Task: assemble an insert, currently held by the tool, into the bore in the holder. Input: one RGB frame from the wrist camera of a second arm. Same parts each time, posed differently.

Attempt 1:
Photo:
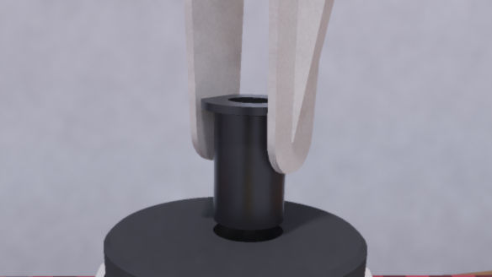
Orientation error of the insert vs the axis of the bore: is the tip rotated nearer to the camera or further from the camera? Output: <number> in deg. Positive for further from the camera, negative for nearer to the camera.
0

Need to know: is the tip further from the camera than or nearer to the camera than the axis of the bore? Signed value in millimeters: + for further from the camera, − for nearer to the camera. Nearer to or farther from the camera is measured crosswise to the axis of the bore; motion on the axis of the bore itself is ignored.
0.0

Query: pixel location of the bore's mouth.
[248, 229]

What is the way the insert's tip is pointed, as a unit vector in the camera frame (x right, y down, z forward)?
[-0.03, 0.93, 0.36]

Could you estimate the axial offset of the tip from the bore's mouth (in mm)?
3.4

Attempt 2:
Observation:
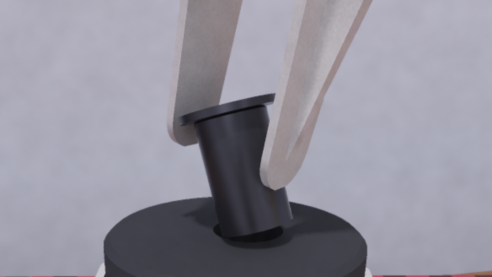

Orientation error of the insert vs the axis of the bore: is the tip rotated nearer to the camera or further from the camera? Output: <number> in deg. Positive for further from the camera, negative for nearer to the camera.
-10

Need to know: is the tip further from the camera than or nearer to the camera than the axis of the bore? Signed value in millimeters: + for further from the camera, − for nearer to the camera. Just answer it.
-7.2

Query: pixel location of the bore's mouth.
[248, 229]

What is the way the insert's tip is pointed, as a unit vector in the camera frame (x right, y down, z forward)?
[0.24, 0.95, 0.18]

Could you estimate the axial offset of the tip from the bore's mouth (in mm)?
3.6

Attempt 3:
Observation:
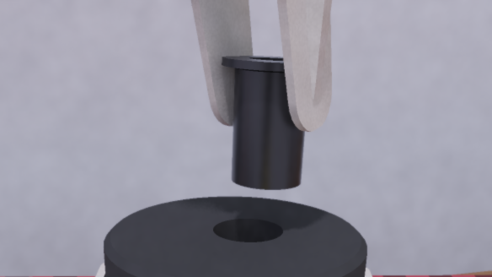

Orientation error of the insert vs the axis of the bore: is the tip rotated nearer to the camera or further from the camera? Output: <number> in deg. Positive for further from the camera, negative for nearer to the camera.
0

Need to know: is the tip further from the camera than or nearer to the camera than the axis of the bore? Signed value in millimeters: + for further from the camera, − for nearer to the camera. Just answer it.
3.4

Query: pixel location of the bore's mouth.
[248, 229]

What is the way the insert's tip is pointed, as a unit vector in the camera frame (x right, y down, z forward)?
[-0.05, 0.93, 0.36]

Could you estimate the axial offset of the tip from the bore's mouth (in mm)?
13.6

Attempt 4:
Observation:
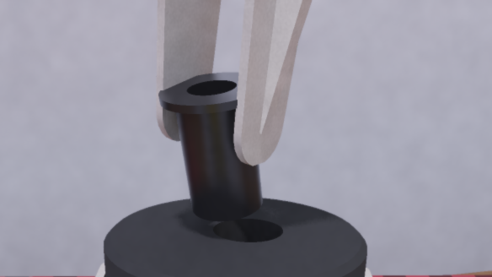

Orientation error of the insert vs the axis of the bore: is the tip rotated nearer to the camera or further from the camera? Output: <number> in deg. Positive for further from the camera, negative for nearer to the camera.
11

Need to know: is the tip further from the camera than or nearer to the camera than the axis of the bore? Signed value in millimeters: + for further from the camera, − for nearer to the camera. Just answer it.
-1.0

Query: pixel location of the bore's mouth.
[248, 229]

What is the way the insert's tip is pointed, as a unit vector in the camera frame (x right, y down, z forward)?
[0.09, 0.85, 0.52]

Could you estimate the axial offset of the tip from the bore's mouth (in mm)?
7.8
